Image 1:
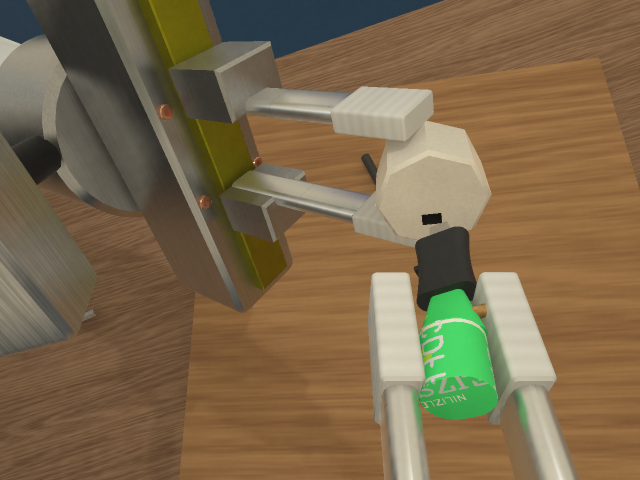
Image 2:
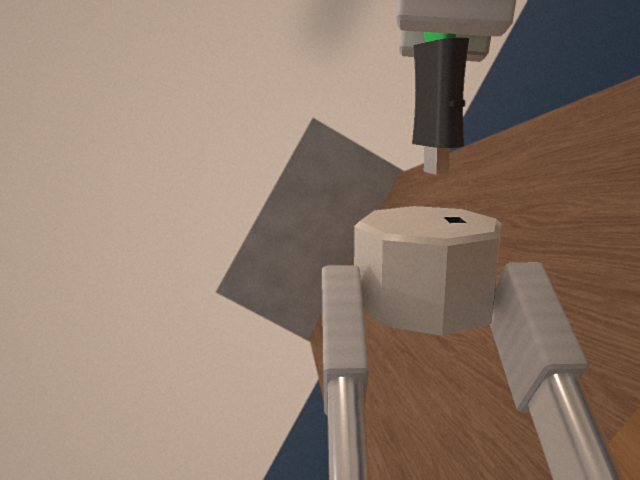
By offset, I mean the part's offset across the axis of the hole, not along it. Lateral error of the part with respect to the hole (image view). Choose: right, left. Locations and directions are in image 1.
Right

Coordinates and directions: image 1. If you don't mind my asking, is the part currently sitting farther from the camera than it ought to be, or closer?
closer

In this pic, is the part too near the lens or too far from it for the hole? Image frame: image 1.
Too near

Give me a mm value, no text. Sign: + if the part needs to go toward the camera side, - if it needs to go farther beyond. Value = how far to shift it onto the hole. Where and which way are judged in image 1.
-3.4

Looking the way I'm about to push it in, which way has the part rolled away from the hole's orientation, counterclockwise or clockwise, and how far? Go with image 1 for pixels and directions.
Counterclockwise, 20°.

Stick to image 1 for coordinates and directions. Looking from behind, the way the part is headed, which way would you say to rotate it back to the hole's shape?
Clockwise.

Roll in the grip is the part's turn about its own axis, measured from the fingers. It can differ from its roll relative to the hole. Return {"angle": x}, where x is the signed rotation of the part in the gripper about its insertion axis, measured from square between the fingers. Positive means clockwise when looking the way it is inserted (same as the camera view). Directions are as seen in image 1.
{"angle": -30}

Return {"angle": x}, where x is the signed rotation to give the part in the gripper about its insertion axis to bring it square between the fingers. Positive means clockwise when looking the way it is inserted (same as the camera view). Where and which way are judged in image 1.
{"angle": 30}

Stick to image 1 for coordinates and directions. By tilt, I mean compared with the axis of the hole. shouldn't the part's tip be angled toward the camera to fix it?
yes

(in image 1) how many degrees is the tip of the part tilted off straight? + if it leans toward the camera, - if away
-2°

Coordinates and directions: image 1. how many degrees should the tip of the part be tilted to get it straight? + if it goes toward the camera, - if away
+2°
